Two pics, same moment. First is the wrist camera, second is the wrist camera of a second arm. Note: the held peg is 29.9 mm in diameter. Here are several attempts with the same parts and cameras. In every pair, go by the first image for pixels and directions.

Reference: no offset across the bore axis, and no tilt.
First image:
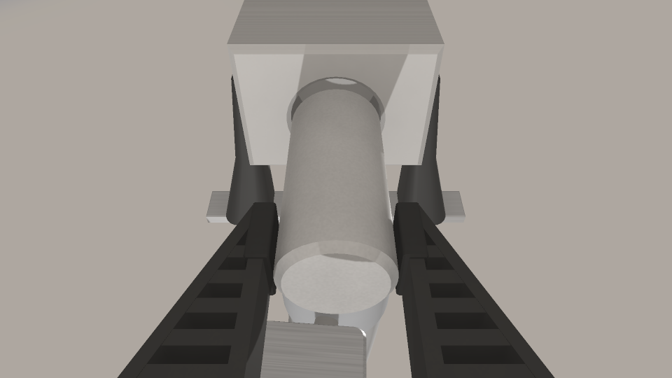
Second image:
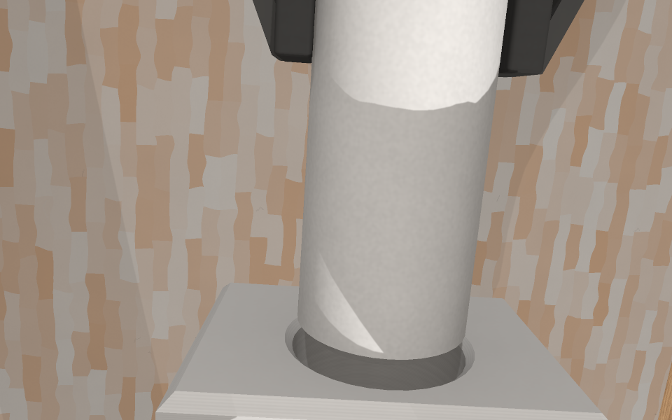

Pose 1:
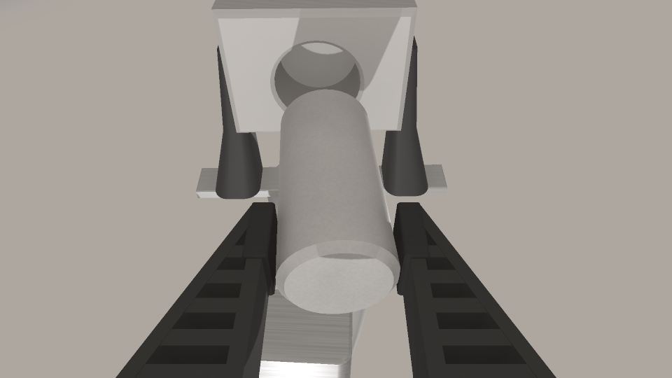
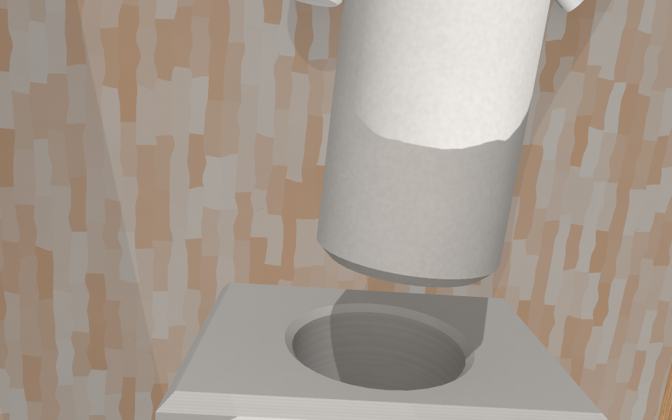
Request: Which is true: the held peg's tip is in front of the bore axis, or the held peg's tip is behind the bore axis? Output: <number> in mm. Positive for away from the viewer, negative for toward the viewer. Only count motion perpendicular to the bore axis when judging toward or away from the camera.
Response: 4.8
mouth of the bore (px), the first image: [317, 85]
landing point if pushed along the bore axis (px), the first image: [324, 96]

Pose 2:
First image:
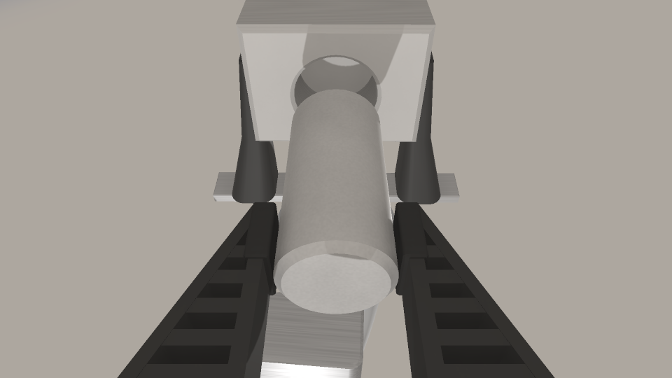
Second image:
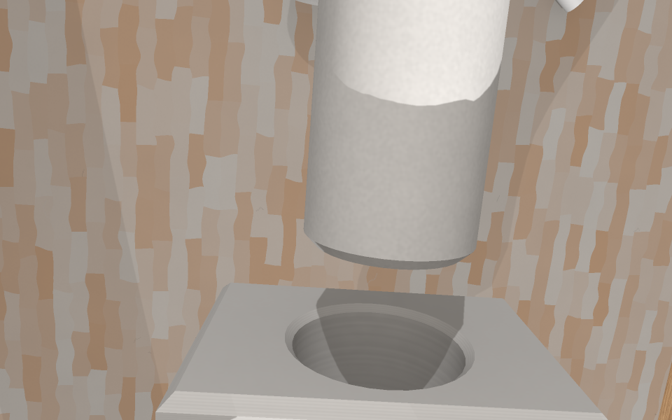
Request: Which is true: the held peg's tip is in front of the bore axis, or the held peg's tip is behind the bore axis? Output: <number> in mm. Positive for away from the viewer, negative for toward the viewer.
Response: -0.7
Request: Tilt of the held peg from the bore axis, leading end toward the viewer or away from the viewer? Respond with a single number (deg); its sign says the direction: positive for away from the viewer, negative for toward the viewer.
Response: 0
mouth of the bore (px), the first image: [335, 97]
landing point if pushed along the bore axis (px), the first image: [336, 96]

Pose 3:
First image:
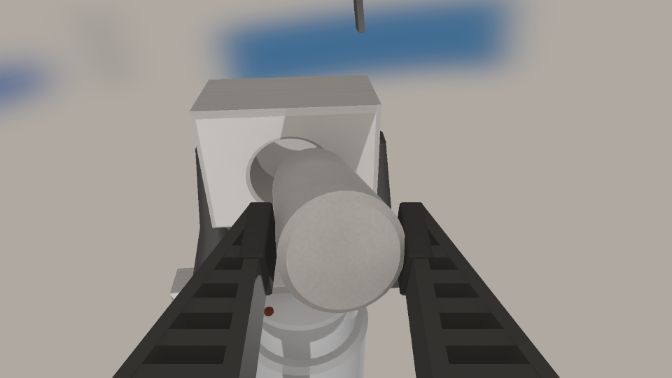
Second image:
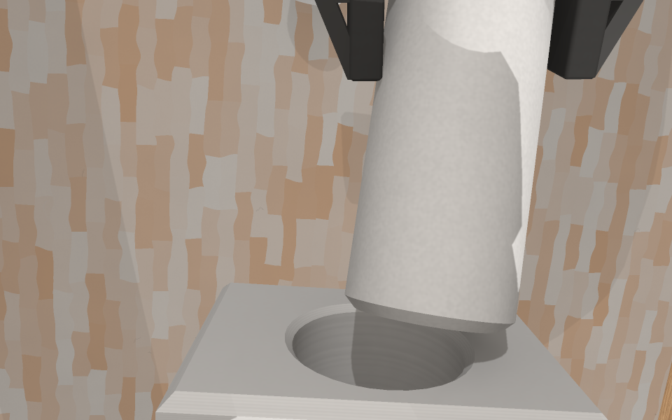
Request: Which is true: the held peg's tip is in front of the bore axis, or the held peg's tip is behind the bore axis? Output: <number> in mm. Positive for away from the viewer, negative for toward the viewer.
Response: 1.0
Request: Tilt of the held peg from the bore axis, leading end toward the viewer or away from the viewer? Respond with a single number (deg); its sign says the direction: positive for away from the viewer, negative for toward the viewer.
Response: 16
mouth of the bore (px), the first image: [291, 178]
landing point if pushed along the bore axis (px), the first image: [312, 180]

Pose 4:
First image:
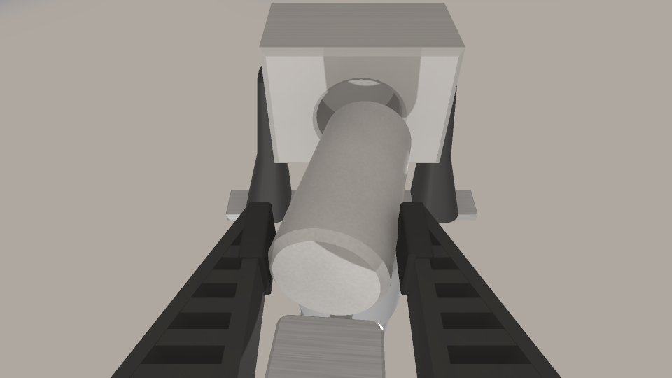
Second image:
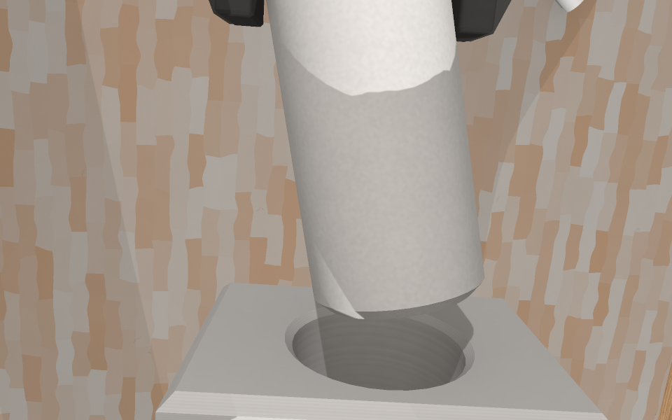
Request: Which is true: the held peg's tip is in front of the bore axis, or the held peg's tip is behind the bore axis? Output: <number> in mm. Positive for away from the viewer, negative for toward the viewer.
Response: 1.0
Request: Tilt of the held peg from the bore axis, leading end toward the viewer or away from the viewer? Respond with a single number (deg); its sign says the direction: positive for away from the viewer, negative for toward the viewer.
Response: 7
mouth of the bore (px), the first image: [359, 120]
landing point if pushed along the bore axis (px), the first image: [367, 121]

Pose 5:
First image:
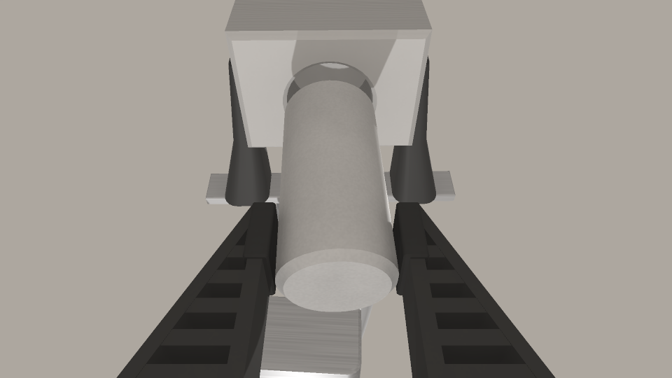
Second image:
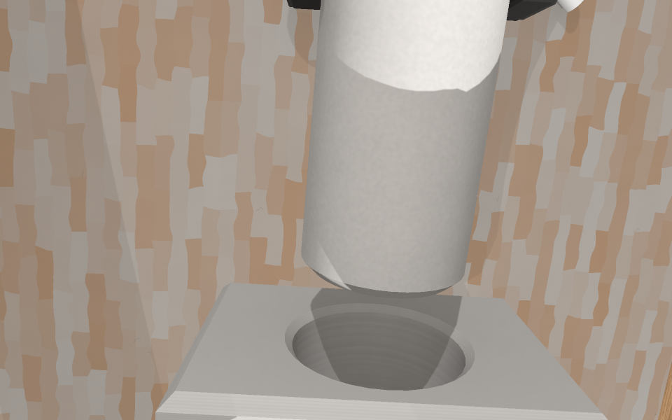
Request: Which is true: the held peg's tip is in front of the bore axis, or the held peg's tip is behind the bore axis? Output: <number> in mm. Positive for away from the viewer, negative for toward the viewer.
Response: -4.5
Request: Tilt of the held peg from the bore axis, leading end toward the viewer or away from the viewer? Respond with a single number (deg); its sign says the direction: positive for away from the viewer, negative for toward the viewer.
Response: -3
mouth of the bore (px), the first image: [330, 103]
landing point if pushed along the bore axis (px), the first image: [329, 93]
